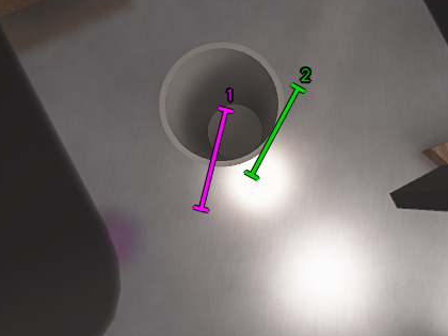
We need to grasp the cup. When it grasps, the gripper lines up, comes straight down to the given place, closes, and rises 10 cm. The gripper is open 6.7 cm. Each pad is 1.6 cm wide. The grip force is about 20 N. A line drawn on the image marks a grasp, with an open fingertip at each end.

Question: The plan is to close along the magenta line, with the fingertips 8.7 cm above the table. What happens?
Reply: It's held firmly, and lifts cleanly.
